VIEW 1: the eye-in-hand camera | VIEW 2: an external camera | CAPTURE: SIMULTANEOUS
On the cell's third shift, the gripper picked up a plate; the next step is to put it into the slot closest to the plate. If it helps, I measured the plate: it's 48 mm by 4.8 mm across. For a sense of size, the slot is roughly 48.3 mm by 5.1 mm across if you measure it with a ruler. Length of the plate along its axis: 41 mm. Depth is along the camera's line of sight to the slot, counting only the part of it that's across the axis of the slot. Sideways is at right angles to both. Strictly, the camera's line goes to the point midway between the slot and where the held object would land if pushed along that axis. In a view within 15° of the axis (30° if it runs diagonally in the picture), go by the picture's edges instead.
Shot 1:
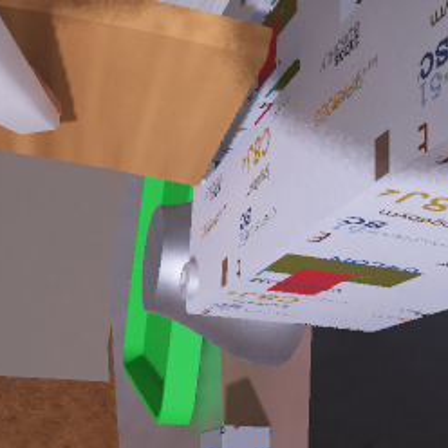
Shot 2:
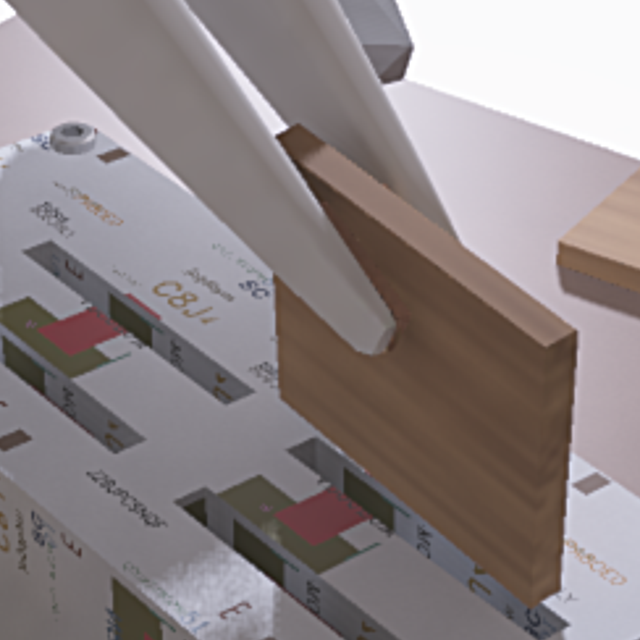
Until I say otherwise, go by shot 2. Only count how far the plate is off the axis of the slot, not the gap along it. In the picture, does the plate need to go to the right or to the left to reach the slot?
It needs to go to the right.
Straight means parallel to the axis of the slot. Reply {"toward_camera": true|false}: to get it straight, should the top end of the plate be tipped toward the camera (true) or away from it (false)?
{"toward_camera": false}
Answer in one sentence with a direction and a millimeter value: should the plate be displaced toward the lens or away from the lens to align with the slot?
It should be displaced 4 mm toward the lens.
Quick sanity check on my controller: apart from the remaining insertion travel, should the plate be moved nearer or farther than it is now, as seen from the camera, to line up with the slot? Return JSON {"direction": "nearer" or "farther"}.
{"direction": "nearer"}
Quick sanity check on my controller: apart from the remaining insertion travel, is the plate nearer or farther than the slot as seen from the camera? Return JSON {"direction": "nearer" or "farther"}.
{"direction": "farther"}
